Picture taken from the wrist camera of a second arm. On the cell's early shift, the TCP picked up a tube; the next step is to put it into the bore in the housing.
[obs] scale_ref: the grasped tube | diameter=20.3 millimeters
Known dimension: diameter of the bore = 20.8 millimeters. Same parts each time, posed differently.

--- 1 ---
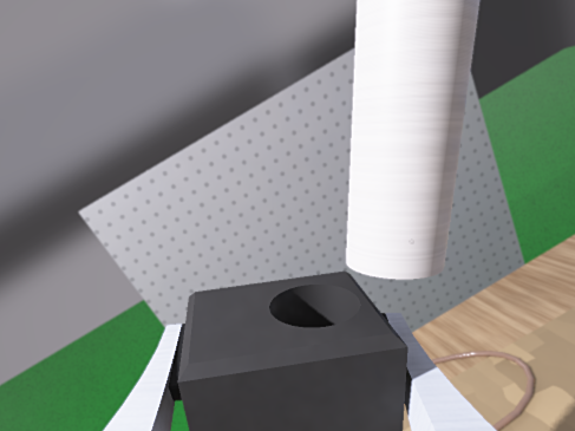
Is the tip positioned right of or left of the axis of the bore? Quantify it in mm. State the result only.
right, 17 mm
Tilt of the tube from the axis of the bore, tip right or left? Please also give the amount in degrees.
left, 3°
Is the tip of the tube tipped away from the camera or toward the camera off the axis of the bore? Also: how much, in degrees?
toward, 5°
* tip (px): (393, 263)

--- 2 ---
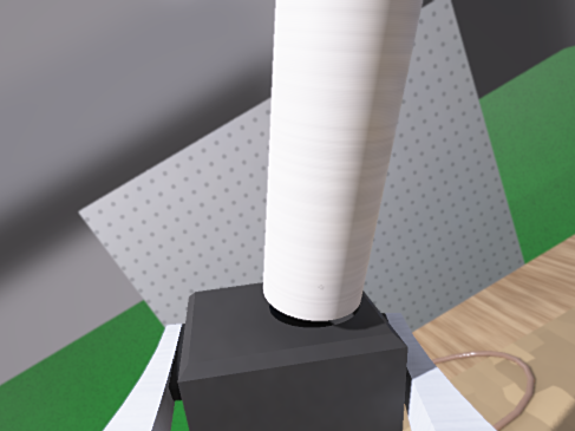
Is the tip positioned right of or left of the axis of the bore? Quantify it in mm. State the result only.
0 mm
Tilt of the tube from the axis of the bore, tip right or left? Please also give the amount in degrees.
left, 9°
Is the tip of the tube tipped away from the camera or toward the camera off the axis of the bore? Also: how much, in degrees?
away, 7°
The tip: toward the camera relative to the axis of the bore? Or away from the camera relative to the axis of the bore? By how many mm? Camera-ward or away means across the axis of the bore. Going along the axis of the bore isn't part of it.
toward, 7 mm
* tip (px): (312, 290)

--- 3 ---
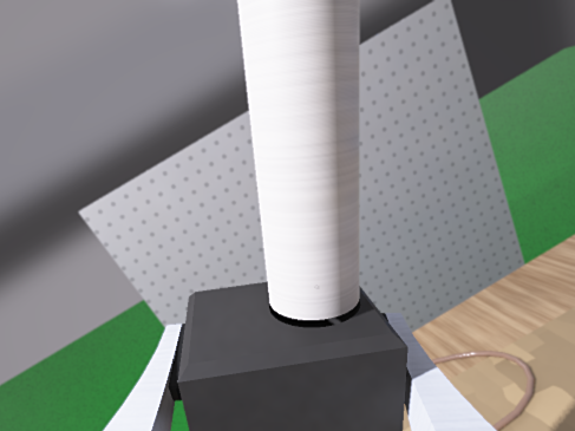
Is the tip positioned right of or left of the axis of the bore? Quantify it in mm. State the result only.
0 mm
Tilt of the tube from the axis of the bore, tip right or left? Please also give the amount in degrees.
0°
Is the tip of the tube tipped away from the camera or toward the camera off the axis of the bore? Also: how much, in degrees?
0°
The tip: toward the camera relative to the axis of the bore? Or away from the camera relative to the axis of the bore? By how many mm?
0 mm
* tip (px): (313, 297)

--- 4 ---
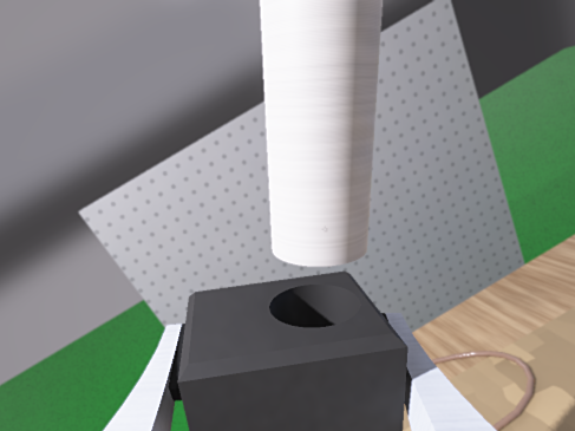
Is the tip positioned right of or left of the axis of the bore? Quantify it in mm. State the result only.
right, 2 mm
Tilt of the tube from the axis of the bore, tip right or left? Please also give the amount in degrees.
left, 3°
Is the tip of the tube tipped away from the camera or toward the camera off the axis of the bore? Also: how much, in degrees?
away, 1°
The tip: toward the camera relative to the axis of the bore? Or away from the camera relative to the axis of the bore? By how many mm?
0 mm
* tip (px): (319, 247)

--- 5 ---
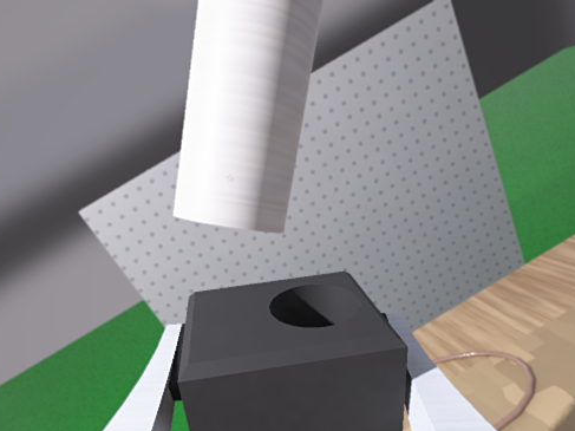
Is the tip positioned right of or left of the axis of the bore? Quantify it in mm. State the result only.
left, 16 mm
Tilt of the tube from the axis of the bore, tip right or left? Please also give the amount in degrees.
left, 15°
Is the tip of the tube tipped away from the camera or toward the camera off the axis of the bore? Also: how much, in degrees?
toward, 14°
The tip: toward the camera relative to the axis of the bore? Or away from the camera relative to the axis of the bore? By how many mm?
toward, 10 mm
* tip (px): (229, 223)

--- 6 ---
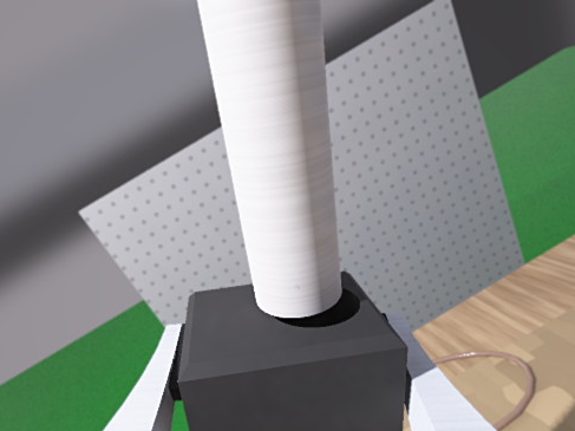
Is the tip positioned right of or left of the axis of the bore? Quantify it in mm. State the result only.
left, 3 mm
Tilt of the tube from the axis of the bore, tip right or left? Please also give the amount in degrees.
right, 3°
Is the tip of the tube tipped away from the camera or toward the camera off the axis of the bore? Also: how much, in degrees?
away, 4°
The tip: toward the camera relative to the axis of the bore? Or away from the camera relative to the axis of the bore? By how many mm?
away, 3 mm
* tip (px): (298, 293)

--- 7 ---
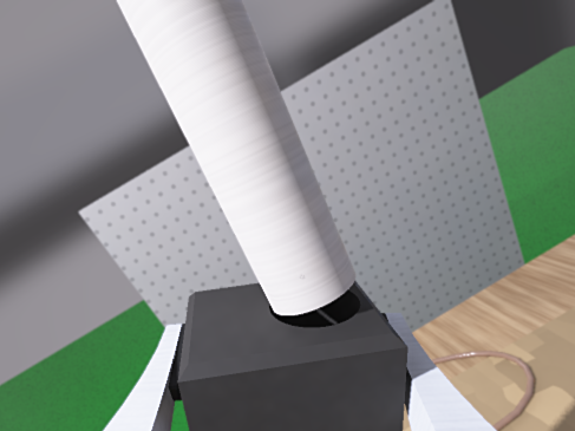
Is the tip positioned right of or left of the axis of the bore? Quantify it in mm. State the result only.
0 mm
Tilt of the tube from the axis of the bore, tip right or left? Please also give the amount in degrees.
right, 20°
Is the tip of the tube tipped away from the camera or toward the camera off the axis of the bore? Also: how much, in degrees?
toward, 3°
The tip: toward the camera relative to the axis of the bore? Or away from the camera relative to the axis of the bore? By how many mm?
0 mm
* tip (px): (313, 290)

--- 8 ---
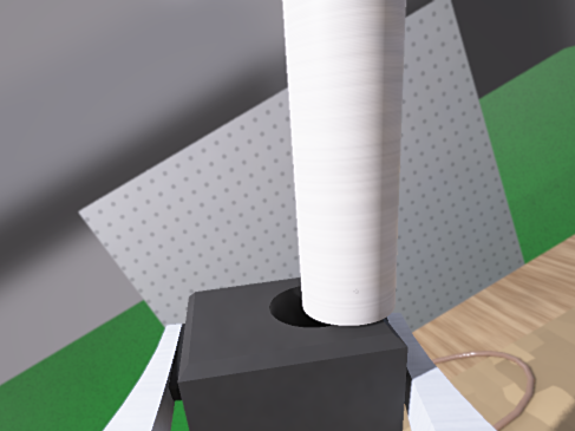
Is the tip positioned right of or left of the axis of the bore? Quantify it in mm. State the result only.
right, 8 mm
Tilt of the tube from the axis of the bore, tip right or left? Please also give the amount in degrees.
0°
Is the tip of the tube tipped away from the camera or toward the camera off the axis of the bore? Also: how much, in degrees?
toward, 2°
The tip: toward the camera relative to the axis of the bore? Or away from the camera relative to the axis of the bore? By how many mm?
toward, 1 mm
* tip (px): (348, 303)
